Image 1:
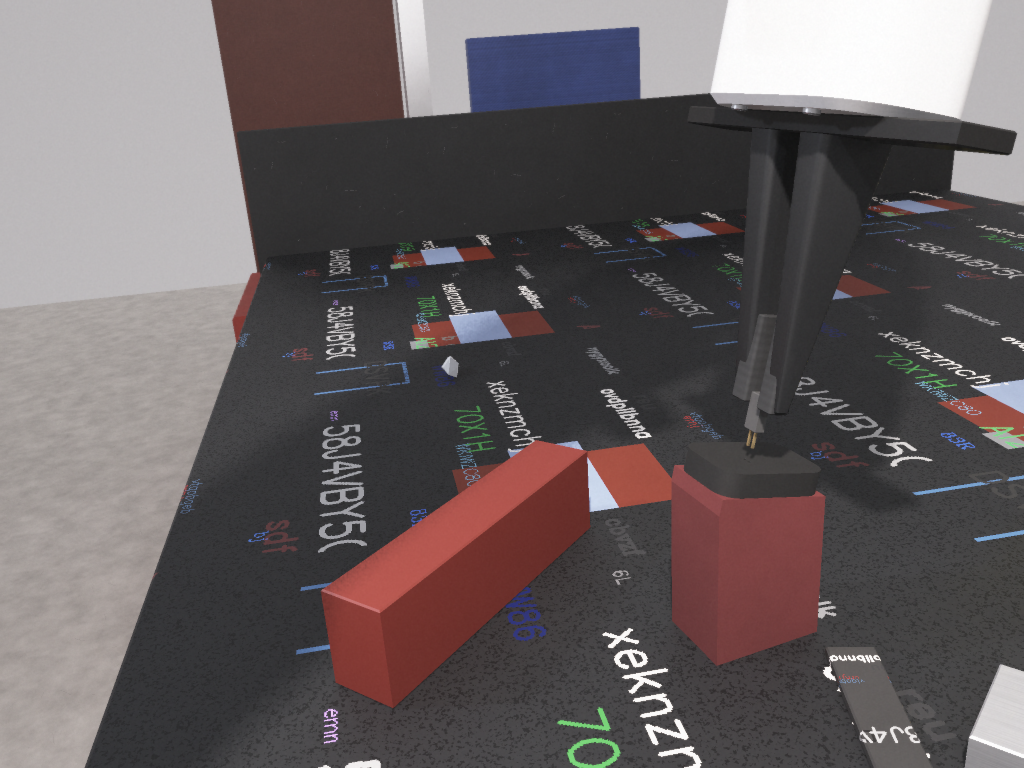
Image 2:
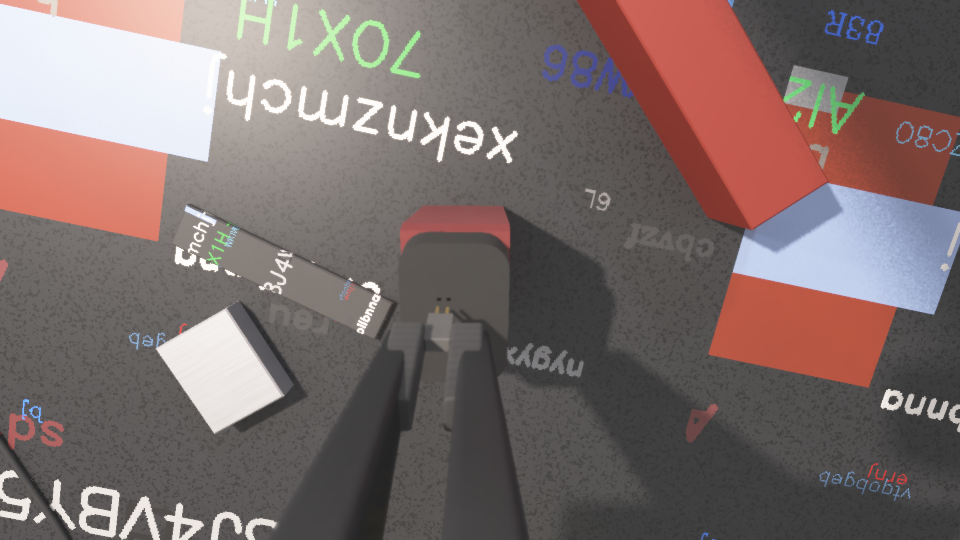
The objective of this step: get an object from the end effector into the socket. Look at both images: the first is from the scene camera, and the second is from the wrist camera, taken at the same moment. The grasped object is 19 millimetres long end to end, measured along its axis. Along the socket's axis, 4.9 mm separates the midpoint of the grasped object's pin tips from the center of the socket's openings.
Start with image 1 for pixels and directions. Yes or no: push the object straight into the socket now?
Yes. It's lined up and straight, so push it straight in.
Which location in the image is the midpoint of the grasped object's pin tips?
(750, 446)
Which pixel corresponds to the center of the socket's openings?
(747, 460)
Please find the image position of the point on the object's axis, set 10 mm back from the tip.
(756, 419)
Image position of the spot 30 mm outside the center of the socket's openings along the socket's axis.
(766, 375)
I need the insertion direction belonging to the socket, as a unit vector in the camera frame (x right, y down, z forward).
[-0.14, 0.95, 0.27]
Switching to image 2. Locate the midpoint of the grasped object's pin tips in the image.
(442, 308)
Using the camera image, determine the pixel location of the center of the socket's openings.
(444, 299)
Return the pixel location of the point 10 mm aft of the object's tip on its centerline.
(439, 326)
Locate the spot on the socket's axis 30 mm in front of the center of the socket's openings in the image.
(435, 360)
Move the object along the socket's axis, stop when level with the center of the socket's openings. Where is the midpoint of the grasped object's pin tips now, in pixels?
(443, 299)
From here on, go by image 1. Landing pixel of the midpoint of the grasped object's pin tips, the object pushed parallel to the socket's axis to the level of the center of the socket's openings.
(746, 460)
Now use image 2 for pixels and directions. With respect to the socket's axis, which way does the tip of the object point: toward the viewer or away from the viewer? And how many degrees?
Away, 0.1 deg
